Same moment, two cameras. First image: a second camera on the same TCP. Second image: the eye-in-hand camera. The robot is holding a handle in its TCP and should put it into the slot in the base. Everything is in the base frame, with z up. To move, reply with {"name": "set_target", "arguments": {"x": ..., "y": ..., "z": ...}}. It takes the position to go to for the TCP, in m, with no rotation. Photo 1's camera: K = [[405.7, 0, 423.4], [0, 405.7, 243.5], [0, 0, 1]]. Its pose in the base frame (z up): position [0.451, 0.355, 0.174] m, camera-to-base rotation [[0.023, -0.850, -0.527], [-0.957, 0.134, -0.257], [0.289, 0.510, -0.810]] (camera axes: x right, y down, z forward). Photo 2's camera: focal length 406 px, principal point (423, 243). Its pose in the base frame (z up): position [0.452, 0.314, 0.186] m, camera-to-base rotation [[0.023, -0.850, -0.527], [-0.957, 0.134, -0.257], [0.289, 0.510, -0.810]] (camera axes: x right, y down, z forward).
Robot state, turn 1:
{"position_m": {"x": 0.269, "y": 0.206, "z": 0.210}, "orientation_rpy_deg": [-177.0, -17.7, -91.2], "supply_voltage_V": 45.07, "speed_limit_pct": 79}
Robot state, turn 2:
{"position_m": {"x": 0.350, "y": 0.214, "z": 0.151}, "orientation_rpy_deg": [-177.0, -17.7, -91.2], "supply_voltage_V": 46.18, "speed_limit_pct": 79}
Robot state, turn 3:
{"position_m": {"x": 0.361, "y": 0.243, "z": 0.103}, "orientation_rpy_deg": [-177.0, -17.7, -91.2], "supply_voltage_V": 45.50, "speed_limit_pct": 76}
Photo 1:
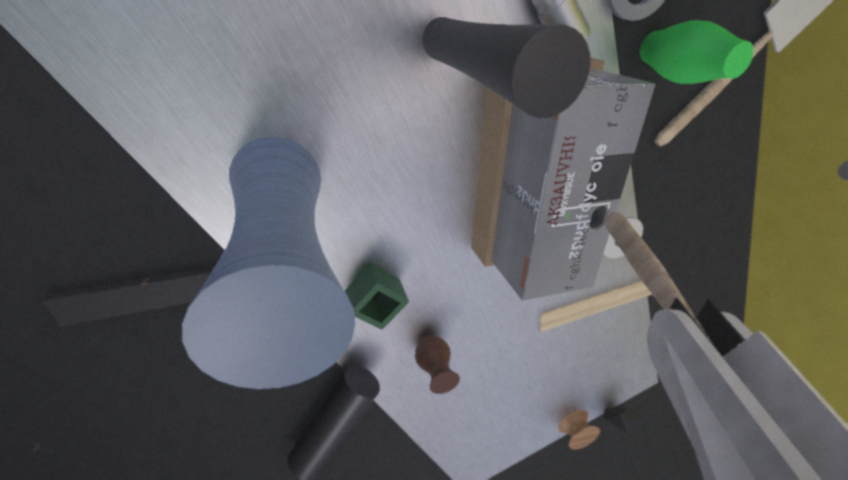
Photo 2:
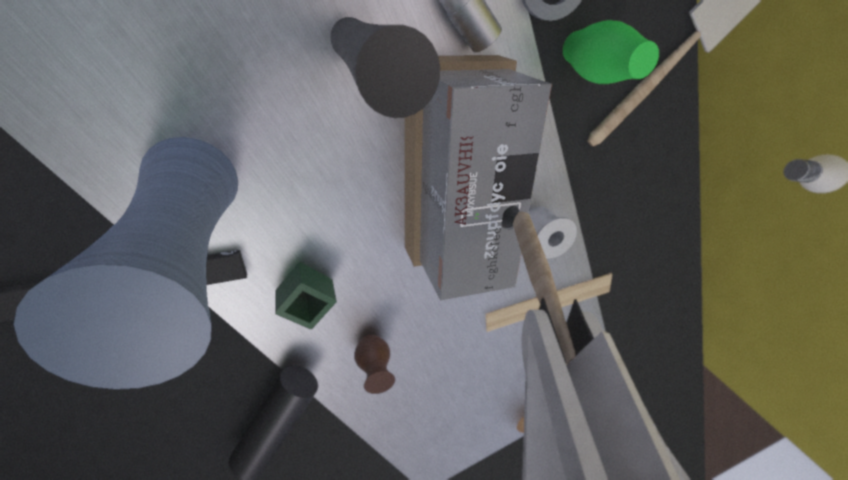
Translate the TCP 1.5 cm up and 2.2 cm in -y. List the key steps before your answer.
Now at {"x": 0.361, "y": 0.243, "z": 0.103}
Move by {"x": 0.000, "y": -0.022, "z": 0.015}
x: 0.361 + 0.000 = 0.361
y: 0.243 - 0.022 = 0.221
z: 0.103 + 0.015 = 0.118
So: {"name": "set_target", "arguments": {"x": 0.361, "y": 0.221, "z": 0.118}}

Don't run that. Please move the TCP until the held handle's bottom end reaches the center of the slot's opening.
{"name": "set_target", "arguments": {"x": 0.357, "y": 0.244, "z": 0.097}}
